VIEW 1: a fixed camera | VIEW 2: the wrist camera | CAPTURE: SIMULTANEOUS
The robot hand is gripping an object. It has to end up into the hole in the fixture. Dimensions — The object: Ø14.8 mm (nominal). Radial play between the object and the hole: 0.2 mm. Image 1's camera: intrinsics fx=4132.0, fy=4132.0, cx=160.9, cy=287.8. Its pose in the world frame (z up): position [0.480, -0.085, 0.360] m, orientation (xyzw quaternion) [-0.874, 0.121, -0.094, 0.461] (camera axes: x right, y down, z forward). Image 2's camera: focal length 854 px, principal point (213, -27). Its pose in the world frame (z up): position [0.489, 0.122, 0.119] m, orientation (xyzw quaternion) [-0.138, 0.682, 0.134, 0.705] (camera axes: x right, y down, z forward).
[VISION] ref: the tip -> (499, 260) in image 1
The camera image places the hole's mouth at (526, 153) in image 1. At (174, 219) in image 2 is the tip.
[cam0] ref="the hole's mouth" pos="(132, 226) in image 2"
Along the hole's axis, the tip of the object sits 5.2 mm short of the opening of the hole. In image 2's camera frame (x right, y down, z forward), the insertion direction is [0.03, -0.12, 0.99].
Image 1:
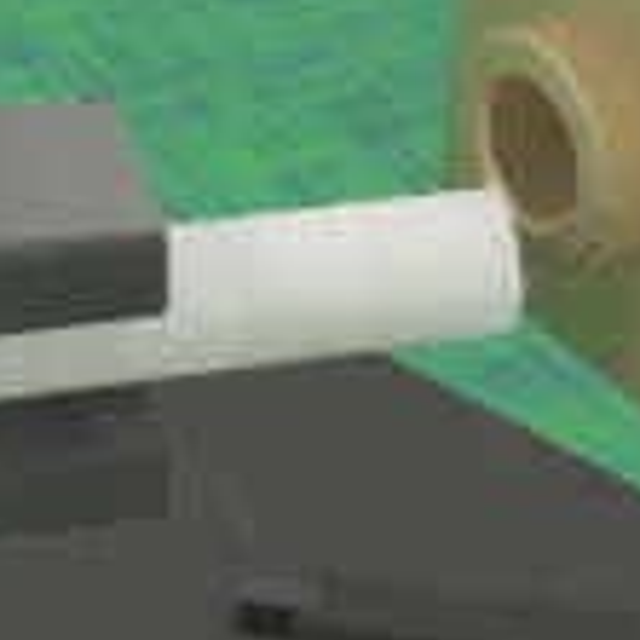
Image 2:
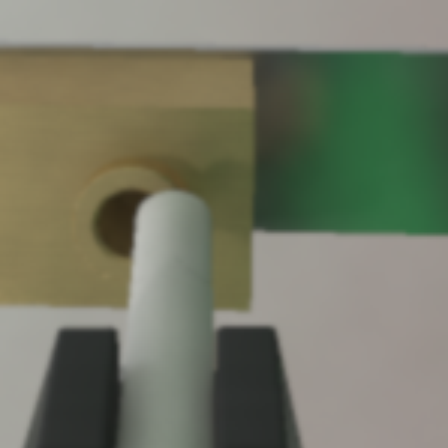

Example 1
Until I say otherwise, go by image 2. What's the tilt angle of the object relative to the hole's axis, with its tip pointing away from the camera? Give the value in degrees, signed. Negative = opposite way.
-19
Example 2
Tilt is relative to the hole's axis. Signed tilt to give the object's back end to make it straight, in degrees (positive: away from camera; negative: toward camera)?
-19°
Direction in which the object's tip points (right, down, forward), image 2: [-0.02, -0.45, 0.89]
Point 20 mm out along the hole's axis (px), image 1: (364, 203)
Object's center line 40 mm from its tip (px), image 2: (167, 397)
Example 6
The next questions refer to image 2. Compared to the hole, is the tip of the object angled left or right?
Left.
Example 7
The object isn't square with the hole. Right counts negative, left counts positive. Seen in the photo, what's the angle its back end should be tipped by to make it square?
7°
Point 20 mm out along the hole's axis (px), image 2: (118, 270)
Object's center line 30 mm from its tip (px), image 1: (209, 296)
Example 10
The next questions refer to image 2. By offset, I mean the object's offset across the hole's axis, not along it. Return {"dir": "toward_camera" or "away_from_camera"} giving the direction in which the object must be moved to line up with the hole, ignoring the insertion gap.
{"dir": "away_from_camera"}
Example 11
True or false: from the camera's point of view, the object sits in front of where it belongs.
True
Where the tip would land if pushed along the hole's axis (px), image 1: (539, 246)
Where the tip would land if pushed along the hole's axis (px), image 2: (176, 209)
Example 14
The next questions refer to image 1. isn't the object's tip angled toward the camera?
yes
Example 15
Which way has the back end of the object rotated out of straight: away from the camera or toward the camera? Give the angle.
Away from the camera, 17°
